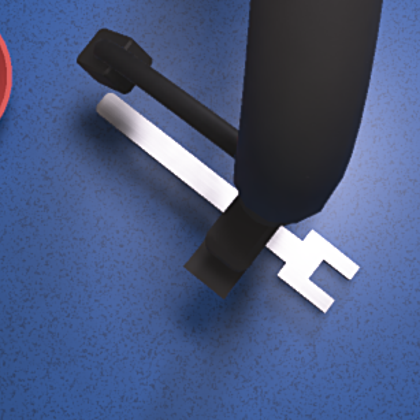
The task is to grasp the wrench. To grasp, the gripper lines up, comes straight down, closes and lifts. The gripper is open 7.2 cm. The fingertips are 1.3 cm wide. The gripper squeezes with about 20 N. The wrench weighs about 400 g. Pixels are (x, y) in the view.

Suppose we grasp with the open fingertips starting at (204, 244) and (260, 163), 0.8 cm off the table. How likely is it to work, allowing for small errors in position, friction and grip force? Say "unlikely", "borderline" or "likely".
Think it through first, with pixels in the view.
Way in: clear.
The fingers overlap it by 0.3 cm from their tips.
Width at the pads: 1.8 cm
Once gripped, the pads press on it head-on.
Weight: about 400 g
Center of mass: (230, 202), 0.2 cm horizontally from the middle of where it's gripped
The pads can hold that.
Answer: likely
